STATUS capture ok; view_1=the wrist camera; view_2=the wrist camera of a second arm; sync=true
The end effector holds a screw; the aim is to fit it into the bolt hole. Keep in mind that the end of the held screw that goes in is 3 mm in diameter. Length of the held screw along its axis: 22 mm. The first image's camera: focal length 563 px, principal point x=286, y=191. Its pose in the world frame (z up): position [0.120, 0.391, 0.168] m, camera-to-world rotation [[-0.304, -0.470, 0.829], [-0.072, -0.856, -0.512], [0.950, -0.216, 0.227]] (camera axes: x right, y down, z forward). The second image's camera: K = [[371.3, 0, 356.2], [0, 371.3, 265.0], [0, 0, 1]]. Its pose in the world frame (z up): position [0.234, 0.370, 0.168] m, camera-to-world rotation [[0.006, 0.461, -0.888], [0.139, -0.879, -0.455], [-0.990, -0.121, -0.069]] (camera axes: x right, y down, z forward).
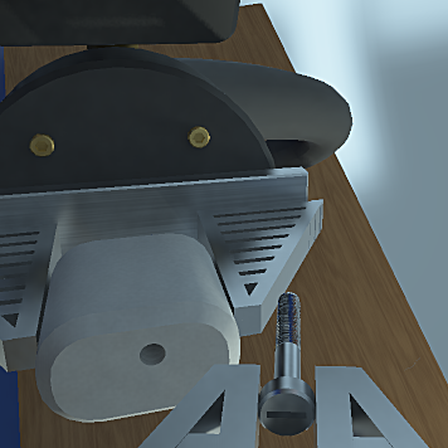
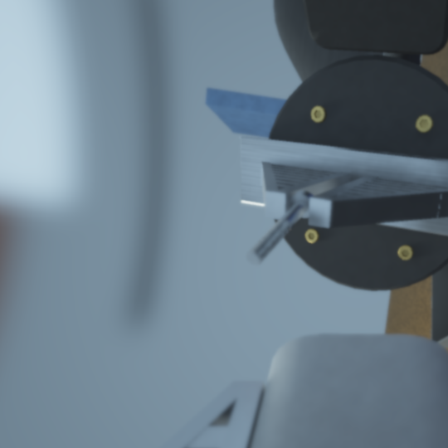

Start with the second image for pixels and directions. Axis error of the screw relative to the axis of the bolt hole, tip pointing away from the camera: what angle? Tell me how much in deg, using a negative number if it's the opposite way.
5

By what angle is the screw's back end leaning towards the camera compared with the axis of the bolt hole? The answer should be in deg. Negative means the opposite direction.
5

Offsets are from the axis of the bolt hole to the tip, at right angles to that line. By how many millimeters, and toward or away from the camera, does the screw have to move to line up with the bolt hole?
7.8 mm away from the camera.

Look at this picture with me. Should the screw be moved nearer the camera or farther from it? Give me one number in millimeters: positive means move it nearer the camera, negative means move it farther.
-7.8 mm

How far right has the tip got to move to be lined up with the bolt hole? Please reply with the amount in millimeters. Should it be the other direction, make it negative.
20.2
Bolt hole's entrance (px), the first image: x=152, y=354
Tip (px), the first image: x=288, y=301
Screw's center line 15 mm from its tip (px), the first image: x=287, y=370
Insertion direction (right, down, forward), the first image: [-0.29, -0.32, 0.90]
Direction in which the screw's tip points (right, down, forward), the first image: [0.01, -0.31, 0.95]
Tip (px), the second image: x=253, y=259
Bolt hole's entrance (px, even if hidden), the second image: x=354, y=352
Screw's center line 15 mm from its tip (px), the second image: x=291, y=217
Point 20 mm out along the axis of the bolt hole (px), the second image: x=356, y=279
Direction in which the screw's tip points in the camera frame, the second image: [-0.32, 0.58, -0.75]
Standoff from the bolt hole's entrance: 10.3 mm
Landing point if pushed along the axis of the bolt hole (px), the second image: x=236, y=298
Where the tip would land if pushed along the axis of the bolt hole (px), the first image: x=268, y=267

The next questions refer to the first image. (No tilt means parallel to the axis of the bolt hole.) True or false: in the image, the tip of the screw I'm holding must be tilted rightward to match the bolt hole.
False

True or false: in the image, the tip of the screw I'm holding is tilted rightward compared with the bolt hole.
True

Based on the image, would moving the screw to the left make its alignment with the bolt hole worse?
No
